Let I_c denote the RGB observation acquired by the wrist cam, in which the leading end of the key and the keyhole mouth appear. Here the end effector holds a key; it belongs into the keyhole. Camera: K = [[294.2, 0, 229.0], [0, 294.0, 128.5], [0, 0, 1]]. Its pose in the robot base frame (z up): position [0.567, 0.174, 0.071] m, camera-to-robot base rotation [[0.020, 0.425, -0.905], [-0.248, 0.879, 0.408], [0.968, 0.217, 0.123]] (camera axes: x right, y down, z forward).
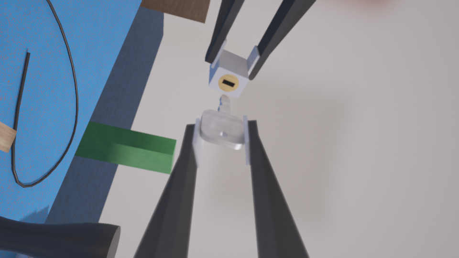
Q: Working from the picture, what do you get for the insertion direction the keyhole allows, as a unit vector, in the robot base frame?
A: [-0.95, -0.30, -0.07]
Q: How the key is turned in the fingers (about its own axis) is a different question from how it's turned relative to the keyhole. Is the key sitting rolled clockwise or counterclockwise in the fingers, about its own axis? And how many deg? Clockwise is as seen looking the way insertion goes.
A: 24° clockwise
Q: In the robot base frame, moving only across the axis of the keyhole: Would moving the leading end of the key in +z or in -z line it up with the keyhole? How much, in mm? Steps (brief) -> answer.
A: Move right ≈ 3.2 mm, along [0.01, -0.26, 0.97]
Move away from the camera ≈ -1.3 mm, along [-0.30, 0.92, 0.25]
z: 3.2 × 0.97 + -1.3 × 0.25 = 2.8 mm
=> 2.8 mm +z
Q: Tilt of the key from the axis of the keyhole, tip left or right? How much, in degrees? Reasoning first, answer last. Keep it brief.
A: Tip at (223,96)
30 mm back along its center line: (222,125)
If it were straight, that would be at (223,129)
The difference has a component of 0.7 px left
At about 1.86 px/mm, that's 0.7 / 1.86 = 0.4 mm
Its rear end leans asin(0.4 / 30) = 1° that way, so its tip points right
=> 1° right
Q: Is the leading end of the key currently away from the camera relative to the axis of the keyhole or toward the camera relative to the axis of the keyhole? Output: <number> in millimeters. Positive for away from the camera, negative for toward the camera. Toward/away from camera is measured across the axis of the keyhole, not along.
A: 1.3
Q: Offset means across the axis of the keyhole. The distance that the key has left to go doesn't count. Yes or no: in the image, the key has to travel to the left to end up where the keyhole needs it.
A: No
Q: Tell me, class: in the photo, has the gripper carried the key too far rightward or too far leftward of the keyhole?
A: It has carried it too far leftward.
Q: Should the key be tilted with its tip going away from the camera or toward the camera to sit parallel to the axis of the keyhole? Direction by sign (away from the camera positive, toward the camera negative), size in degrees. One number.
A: -6
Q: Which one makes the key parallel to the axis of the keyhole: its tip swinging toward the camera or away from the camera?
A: toward
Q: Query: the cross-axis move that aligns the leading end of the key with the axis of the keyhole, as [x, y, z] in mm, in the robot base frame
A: [0.4, -2.0, 2.7]
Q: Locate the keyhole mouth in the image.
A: (228,83)
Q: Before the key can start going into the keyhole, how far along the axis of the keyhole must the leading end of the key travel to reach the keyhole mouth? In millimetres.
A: 12.2 mm
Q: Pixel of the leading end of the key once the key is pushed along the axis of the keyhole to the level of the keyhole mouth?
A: (223,85)
